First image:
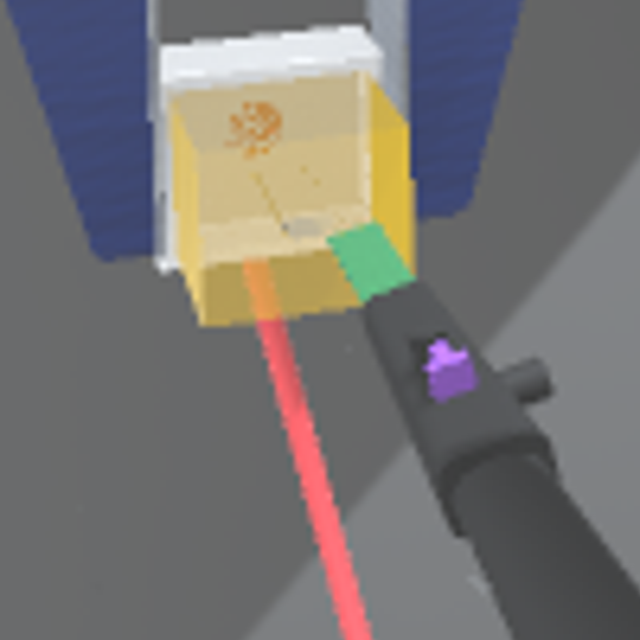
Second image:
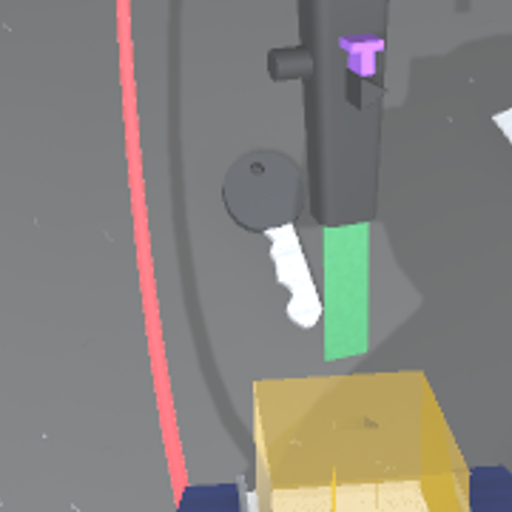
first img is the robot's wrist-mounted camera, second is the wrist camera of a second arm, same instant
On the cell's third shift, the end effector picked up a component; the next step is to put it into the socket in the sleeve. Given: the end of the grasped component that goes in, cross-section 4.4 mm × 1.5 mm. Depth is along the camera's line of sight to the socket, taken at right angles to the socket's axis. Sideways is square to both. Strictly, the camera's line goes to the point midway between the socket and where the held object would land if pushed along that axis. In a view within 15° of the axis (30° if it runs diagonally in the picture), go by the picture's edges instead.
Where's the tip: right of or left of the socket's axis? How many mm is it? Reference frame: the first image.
right, 2.9 mm
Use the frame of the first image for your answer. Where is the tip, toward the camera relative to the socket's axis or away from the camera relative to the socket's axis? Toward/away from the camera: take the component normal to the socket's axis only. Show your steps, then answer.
The first image: tip at (353, 236), socket at (307, 227)
The second image: tip at (343, 352), socket at (353, 423)
Let g be the gap along the axis, d the offset away from the first image's camera, and s the offset to the right in the first image
s ≈ 2.9 mm
In the first image it looks 2.5 mm out along the axis: 0.44 g + 0.9 d - 0.02 s = 2.5
In the second image it looks 6.1 mm out along the axis: 0.8 g + 0.48 d - 0.37 s = 6.1
Solving: g = 10.3 mm, d = -2.2 mm
So: toward
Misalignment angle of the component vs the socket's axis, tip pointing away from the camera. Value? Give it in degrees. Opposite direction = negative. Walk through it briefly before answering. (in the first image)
If it were straight, the component would be seen about 27° from end-on
It's seen about 27° from end-on
Its rear end leans 27 - 27 = 0°
So: 0
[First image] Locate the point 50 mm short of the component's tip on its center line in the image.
(556, 582)
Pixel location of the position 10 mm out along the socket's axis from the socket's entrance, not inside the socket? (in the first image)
(333, 276)
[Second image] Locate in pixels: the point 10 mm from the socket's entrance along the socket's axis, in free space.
(353, 335)
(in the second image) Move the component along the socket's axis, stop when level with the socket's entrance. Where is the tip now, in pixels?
(343, 446)
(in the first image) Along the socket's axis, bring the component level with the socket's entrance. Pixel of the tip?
(325, 188)
